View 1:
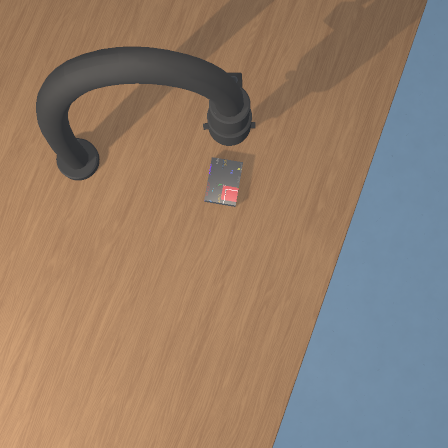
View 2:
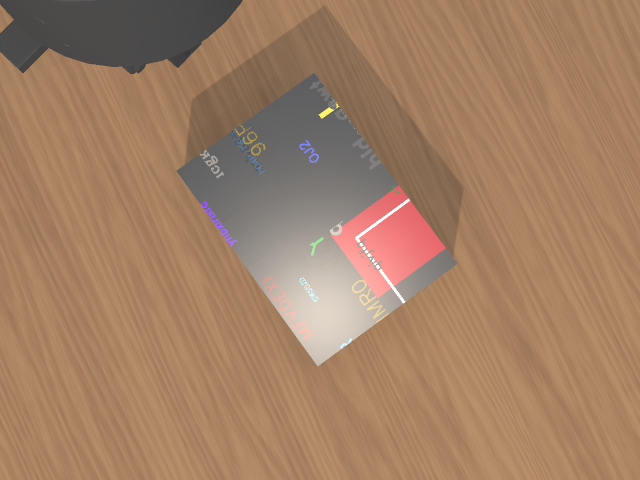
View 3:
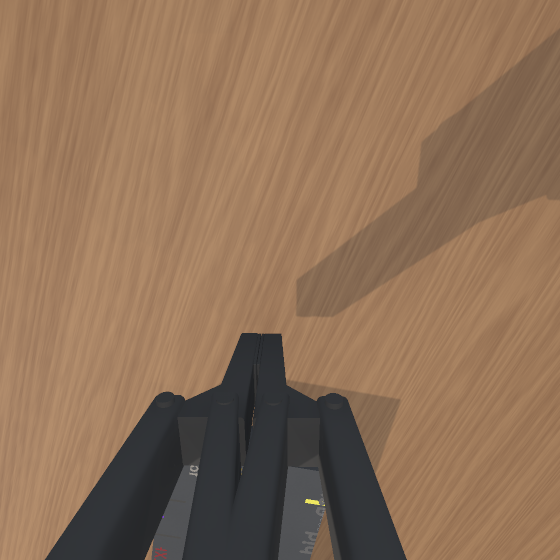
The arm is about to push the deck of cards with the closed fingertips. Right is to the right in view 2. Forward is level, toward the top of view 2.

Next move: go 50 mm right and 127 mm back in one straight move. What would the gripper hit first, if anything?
The deck of cards
